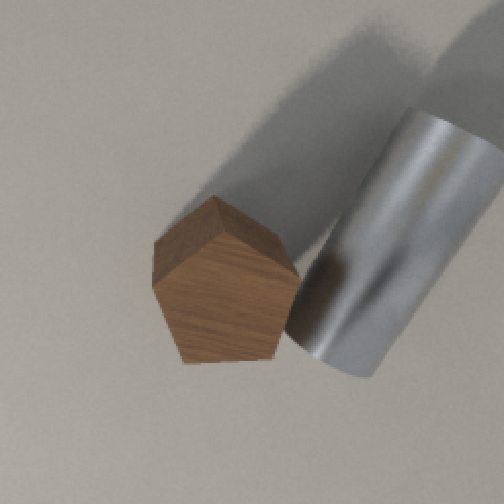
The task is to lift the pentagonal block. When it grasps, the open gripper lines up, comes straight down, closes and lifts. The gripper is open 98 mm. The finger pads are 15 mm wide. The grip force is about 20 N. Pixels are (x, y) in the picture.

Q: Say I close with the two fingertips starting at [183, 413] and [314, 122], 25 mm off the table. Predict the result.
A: It's held firmly, and lifts cleanly.
